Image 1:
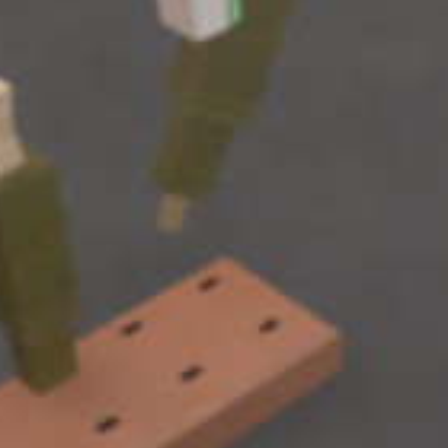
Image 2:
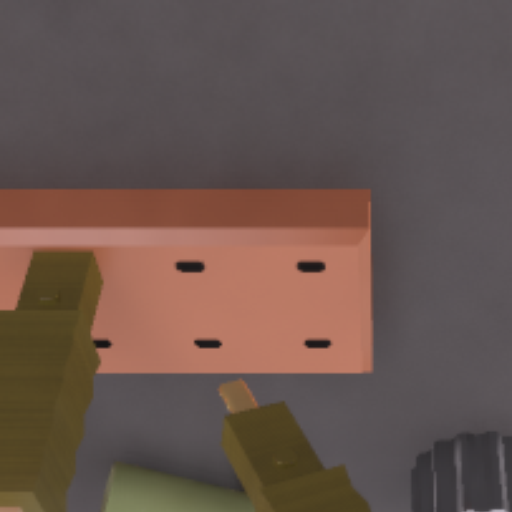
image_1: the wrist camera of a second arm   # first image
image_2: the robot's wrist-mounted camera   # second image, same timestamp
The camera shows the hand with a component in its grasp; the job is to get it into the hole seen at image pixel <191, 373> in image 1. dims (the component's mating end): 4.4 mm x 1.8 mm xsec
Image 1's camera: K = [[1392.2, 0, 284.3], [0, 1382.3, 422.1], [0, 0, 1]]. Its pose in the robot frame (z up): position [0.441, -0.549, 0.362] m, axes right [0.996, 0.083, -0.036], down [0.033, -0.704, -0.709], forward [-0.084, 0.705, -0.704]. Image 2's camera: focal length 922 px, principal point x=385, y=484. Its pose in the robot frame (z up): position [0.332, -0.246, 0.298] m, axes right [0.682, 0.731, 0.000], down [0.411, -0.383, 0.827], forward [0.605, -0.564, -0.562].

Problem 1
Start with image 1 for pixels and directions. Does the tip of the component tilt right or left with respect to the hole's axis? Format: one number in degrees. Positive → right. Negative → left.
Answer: -24

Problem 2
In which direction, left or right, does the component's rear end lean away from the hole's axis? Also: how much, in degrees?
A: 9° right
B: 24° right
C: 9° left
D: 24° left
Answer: B

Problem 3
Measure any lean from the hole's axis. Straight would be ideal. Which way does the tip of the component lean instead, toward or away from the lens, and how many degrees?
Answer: Toward the lens, 16°

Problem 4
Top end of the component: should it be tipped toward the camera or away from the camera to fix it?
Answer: toward

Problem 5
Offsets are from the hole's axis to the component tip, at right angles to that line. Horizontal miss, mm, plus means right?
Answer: -1.5 mm

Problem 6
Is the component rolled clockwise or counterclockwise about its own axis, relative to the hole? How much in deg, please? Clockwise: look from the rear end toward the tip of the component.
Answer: Can't tell exactly from this view: probably between 26° clockwise and 9° counterclockwise. A closer look or another angle would help.

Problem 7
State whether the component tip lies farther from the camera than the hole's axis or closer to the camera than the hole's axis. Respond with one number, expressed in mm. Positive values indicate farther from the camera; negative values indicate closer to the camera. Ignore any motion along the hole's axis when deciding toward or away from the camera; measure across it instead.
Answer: 16.7

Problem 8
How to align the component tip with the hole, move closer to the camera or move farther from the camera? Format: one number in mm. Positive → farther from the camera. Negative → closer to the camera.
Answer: -16.7
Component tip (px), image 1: x=166, y=228
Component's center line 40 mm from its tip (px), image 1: x=234, y=25
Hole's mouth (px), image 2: x=207, y=343
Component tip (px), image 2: x=231, y=385
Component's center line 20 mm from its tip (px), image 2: x=285, y=480
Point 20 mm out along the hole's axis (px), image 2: x=195, y=430
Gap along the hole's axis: 22.4 mm
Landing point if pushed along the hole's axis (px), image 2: x=243, y=284
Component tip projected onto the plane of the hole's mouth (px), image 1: x=177, y=318

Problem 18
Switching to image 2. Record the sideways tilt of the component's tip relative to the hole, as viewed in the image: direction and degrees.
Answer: Left, 28°

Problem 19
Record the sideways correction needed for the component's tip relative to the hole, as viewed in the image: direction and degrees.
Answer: Right, 28°
